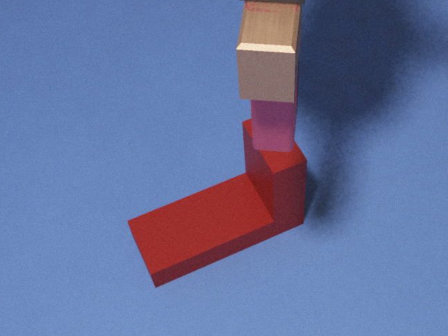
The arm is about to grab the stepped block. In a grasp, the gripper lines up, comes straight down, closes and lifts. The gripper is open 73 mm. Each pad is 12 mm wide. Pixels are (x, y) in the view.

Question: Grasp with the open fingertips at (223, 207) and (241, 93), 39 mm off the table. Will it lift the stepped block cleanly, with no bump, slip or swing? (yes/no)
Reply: no
